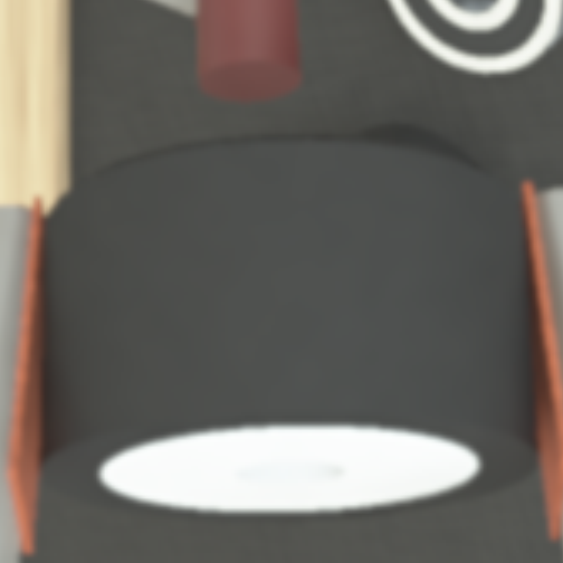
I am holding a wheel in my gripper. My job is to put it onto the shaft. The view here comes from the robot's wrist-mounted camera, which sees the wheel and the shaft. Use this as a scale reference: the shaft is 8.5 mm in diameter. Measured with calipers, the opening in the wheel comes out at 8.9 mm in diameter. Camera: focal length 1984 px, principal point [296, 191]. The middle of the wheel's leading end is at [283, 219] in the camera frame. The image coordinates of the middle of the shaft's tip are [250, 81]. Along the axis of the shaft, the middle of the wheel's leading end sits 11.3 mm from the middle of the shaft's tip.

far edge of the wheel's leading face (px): [285, 290]
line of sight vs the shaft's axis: 67 degrees
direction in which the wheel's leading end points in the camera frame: [-0.03, -0.94, 0.35]
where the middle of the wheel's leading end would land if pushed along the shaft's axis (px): [277, 93]
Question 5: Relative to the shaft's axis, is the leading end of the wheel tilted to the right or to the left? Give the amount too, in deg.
right, 1 degree
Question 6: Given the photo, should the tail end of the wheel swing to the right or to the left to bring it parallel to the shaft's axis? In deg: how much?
right, 1 degree
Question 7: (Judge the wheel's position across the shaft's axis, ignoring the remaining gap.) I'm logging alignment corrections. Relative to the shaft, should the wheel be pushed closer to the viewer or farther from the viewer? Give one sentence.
It should be pushed closer to the viewer.
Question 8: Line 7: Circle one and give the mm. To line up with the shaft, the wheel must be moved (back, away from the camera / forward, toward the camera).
Forward, toward the camera, 2.7 mm
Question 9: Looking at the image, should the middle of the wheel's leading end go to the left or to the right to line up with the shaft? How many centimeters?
left, 0.22 cm
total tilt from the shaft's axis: 1 degree
